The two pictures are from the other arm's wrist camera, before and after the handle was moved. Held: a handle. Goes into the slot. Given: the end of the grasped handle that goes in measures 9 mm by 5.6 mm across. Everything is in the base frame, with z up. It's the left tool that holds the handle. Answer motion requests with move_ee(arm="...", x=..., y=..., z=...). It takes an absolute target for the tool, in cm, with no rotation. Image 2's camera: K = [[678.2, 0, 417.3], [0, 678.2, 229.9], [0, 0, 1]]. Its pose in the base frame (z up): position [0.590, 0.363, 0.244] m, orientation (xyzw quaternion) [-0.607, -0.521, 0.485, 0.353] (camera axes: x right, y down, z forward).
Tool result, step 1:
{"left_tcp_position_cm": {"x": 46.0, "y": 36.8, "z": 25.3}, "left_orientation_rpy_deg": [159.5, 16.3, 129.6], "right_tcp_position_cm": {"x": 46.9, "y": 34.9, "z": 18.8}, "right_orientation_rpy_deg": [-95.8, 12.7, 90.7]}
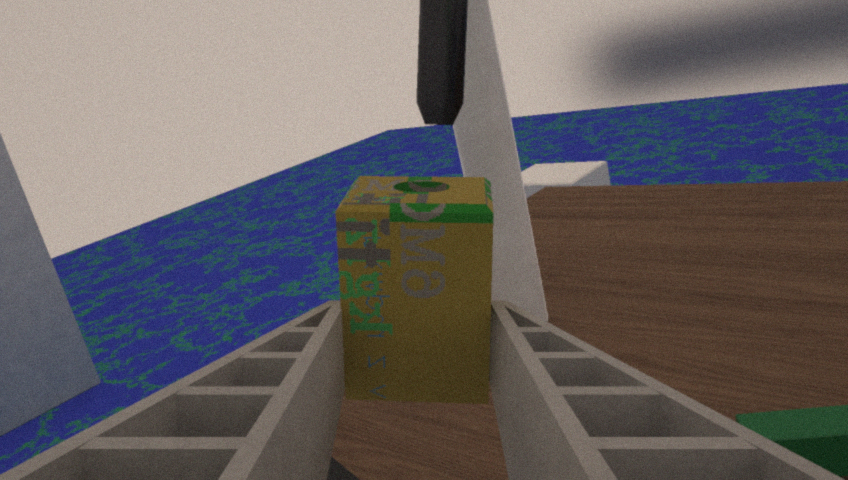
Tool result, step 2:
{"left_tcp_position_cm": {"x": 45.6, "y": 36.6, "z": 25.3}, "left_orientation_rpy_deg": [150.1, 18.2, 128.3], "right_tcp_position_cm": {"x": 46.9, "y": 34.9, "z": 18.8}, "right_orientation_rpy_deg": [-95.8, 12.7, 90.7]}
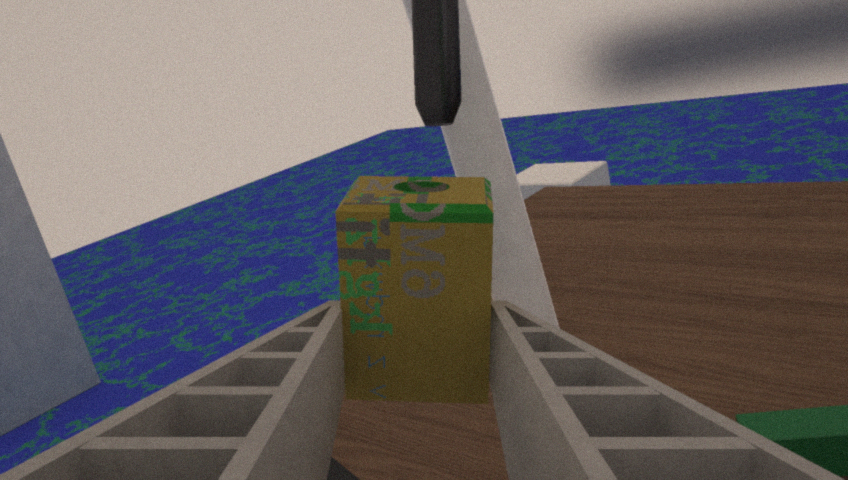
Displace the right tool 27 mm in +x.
move_ee(arm="right", x=49.6, y=34.9, z=18.8)

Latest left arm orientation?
[150.1, 18.2, 128.3]
